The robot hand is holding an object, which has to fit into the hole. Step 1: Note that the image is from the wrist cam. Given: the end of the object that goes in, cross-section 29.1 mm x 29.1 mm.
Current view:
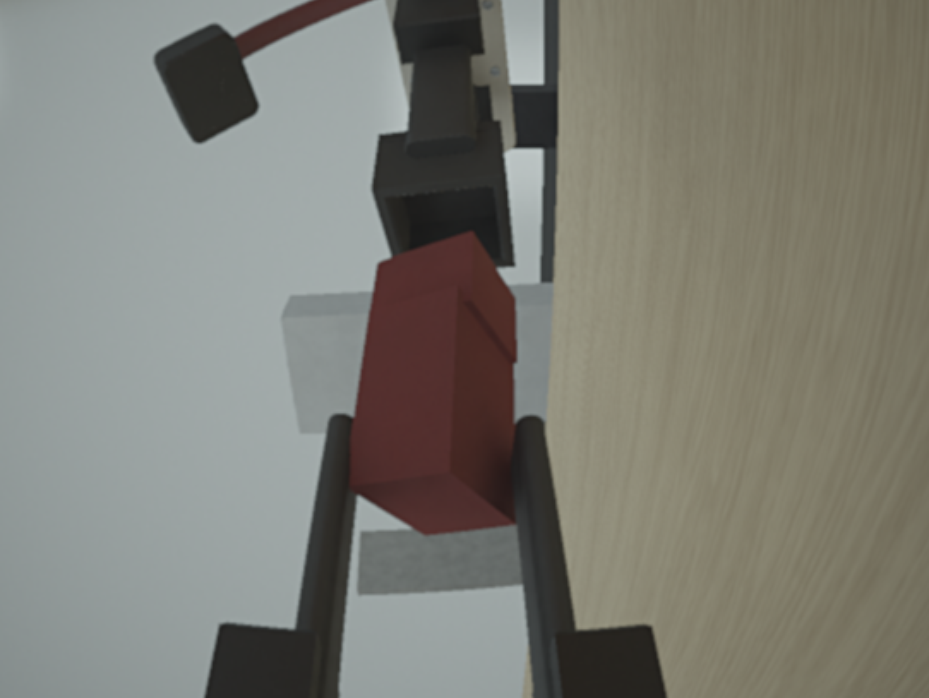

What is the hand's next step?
Tilt the object's back end 2.7° right, pivoting on its tip. Roll it 18.6° clockwise, as seen from its back end. Move the object 2.4 mm toward the camera. Then slide it straight in.

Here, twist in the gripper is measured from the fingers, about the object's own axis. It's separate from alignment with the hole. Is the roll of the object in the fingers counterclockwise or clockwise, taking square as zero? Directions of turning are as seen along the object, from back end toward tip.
counterclockwise

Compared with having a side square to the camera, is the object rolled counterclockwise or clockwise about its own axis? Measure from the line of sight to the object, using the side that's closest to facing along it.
counterclockwise

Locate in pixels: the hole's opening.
[447, 231]

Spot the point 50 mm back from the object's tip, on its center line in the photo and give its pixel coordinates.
[439, 438]

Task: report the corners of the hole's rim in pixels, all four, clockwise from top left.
[387, 199], [493, 187], [502, 260], [407, 269]

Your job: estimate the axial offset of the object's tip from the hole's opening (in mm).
16.0 mm

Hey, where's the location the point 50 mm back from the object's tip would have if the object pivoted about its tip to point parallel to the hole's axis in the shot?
[449, 437]

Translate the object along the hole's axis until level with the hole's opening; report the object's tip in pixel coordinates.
[448, 237]
